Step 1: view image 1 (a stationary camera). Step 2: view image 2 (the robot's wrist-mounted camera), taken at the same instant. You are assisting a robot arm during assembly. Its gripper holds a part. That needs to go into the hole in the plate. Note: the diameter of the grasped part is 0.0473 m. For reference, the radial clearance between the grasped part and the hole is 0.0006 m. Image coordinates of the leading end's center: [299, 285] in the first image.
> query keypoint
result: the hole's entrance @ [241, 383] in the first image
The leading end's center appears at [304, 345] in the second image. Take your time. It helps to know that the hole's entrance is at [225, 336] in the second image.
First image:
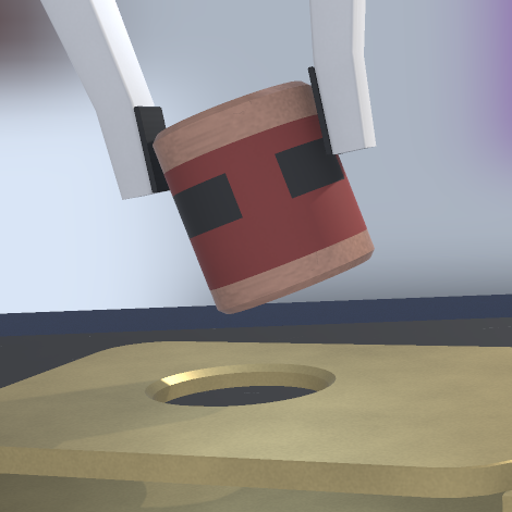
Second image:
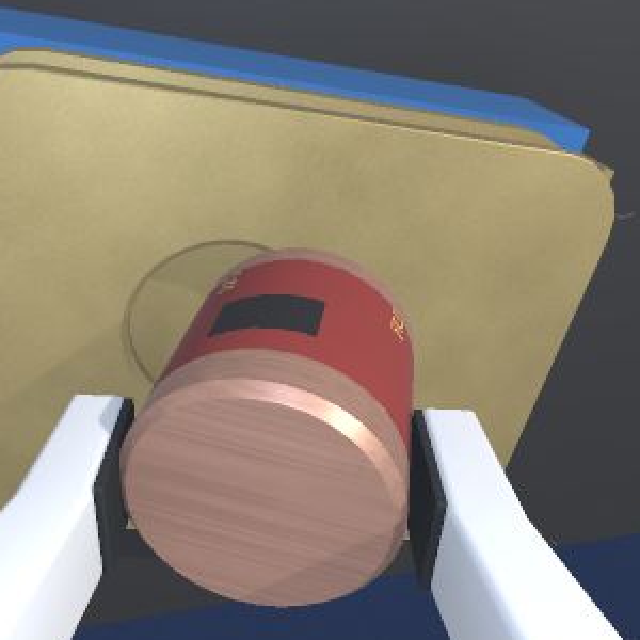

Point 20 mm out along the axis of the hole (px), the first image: [237, 312]
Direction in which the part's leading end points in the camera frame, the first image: [0.36, 0.93, 0.04]
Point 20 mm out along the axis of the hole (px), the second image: [233, 379]
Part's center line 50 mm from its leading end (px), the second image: [259, 497]
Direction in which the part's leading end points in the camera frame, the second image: [0.20, -0.51, 0.83]
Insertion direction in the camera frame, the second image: [-0.13, -0.52, 0.84]
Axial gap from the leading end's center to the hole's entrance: 25 mm
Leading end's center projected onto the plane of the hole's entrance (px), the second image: [285, 293]
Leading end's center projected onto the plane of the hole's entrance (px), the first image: [303, 373]
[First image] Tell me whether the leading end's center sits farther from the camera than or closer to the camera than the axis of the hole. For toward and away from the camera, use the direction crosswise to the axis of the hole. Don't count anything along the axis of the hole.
Farther
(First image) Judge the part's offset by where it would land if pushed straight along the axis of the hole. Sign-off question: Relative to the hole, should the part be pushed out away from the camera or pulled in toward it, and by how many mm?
In toward the camera, 7 mm
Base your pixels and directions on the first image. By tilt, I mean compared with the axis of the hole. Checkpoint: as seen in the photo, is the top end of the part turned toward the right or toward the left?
left
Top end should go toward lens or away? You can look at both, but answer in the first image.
toward
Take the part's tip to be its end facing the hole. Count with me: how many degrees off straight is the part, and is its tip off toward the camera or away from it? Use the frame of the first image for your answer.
5 degrees, toward the camera.
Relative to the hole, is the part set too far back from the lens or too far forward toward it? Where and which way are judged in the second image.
Too far forward toward the lens, 7 mm.
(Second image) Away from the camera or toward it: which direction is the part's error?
Toward the camera.
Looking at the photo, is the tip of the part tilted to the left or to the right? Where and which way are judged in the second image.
To the right.
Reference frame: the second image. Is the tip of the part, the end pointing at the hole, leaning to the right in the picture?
Yes
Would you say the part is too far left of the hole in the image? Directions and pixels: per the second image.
No
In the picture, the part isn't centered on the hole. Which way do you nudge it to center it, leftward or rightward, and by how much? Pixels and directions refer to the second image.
Leftward, 17 mm
